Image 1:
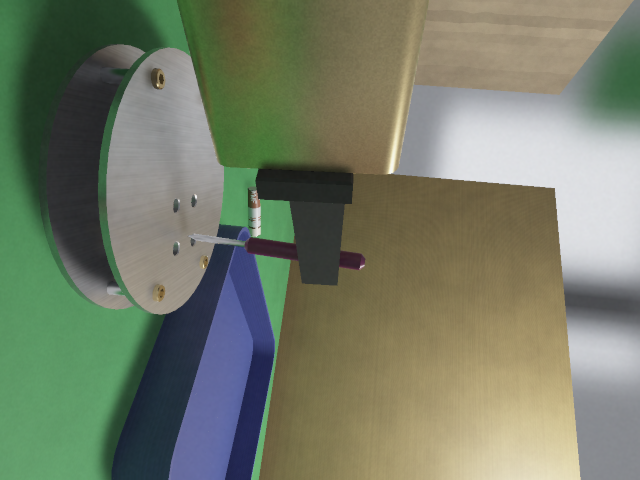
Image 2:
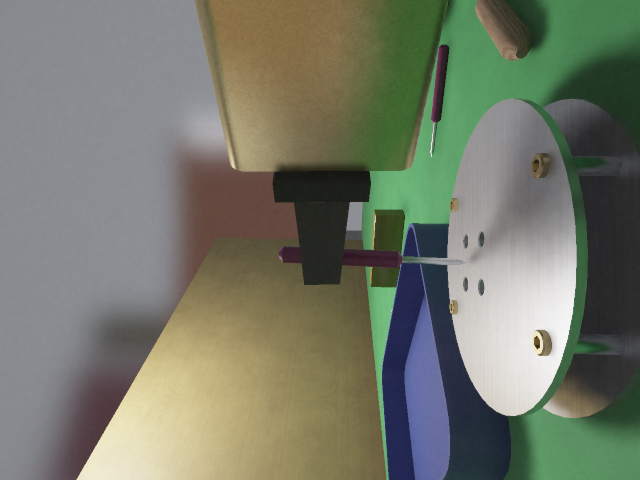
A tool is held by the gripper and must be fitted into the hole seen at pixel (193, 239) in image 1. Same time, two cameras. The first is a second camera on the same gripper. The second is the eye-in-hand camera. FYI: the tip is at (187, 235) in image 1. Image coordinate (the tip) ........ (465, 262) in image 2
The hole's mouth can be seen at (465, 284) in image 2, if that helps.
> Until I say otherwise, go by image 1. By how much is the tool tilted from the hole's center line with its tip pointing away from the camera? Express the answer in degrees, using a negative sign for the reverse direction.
1

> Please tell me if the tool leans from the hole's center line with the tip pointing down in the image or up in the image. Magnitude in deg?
3 deg up

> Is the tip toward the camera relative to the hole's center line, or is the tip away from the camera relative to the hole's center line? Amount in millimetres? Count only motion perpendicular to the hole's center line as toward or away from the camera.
9.6 mm toward

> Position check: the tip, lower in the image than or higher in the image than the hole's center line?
Higher
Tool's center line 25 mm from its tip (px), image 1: (244, 244)
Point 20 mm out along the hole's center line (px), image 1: (236, 244)
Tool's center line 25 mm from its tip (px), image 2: (403, 259)
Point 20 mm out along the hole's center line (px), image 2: (416, 283)
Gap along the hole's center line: 1.1 mm
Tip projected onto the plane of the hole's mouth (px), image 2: (468, 262)
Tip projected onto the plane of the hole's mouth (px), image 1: (185, 235)

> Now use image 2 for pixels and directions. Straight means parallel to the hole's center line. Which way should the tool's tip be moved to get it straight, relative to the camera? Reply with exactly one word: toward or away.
away

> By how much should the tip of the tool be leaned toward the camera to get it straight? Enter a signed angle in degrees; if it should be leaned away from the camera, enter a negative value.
-2°
